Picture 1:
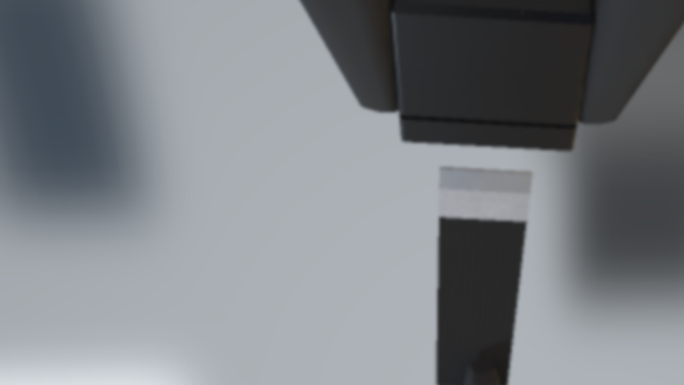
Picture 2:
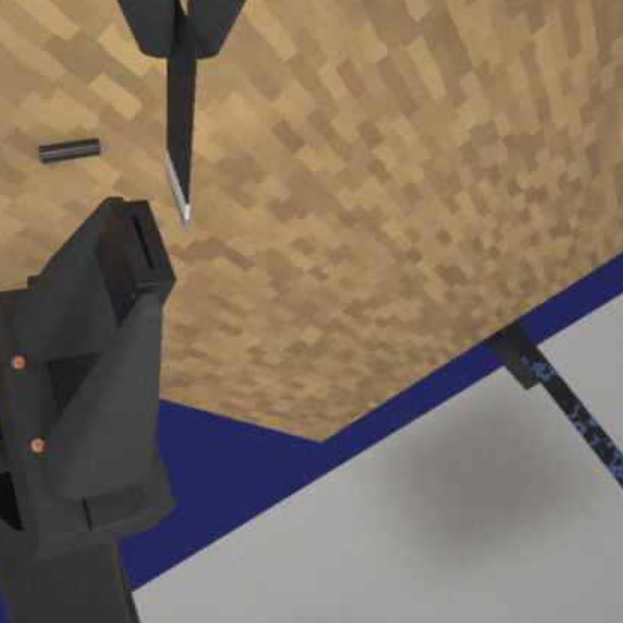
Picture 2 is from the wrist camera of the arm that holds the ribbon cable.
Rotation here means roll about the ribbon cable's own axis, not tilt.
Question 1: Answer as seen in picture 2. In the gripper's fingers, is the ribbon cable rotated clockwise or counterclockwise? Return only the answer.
counterclockwise

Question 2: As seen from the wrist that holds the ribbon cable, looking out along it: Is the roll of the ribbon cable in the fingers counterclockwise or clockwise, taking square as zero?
counterclockwise

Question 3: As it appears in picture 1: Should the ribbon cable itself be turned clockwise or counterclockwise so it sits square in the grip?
counterclockwise

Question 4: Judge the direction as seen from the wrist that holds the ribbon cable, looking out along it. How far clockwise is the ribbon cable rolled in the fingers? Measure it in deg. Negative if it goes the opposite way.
-17.3

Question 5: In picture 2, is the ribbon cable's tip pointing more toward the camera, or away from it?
away
